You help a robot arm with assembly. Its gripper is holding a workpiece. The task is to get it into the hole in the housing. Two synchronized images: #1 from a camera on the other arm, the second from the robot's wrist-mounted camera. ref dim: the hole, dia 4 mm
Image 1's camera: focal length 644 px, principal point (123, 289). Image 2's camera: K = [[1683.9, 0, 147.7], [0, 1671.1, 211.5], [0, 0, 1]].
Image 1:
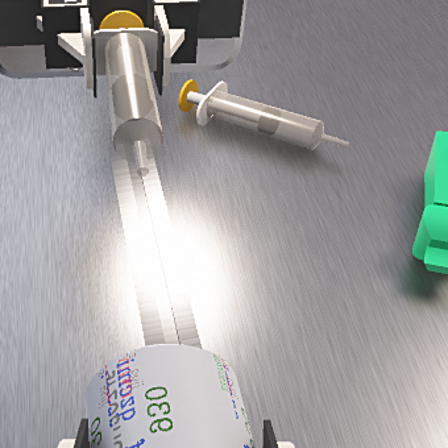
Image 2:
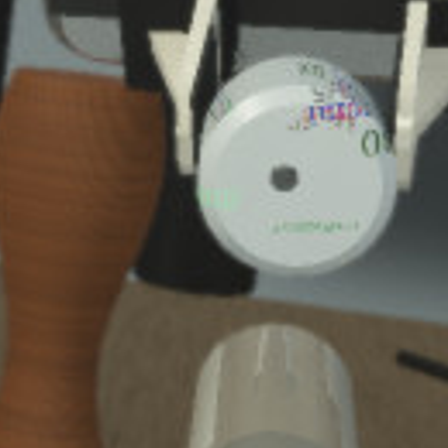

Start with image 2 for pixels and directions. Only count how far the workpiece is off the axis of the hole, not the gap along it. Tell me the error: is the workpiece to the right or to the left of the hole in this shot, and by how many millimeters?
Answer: To the left, 2.5 millimeters
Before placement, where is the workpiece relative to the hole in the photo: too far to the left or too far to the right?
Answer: It's too far to the left.
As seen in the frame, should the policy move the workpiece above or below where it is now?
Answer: Below
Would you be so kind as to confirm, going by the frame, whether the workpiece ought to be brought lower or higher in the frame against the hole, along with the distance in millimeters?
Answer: Lower, 1.2 mm
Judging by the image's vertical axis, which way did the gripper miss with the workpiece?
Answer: Up
